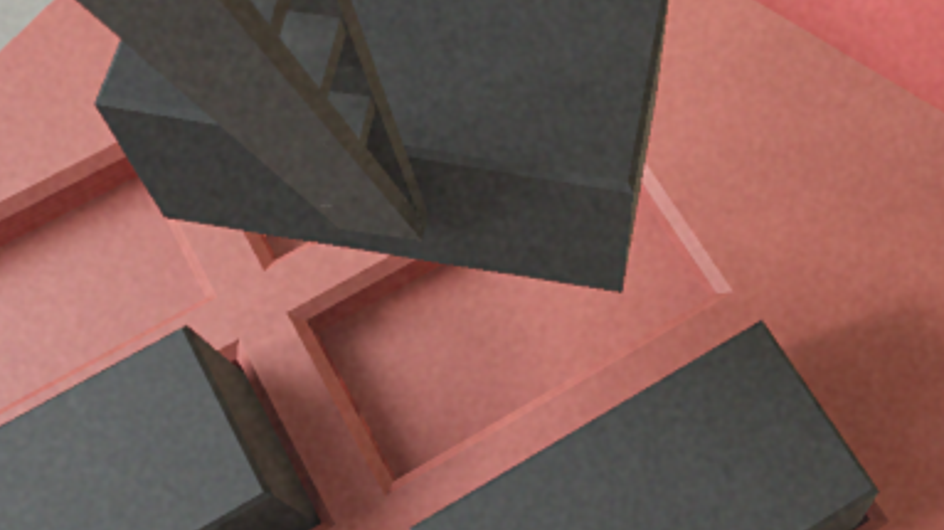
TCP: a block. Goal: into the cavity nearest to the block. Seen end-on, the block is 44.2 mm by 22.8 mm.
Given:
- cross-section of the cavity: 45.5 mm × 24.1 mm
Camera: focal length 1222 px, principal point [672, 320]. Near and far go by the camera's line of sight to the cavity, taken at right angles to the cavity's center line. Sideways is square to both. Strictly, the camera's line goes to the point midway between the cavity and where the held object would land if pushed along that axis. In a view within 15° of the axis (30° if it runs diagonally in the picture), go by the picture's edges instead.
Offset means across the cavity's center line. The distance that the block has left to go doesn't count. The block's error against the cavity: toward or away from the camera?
Away
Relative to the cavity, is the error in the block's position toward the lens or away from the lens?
Away from the lens
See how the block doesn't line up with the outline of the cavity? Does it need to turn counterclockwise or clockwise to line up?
counterclockwise
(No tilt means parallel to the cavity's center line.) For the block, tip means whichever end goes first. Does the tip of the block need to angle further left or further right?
Further right
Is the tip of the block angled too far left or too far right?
Too far left
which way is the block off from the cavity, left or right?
left
